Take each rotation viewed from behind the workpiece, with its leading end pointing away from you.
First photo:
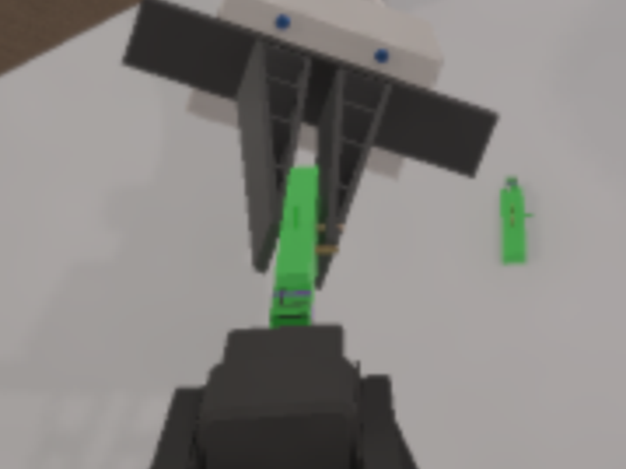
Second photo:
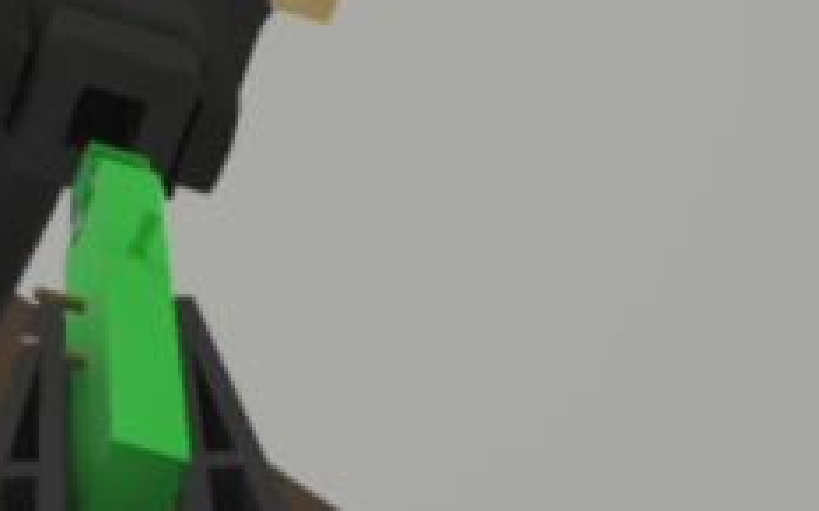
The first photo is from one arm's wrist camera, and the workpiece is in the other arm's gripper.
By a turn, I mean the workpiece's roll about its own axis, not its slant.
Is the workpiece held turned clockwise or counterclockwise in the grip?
clockwise
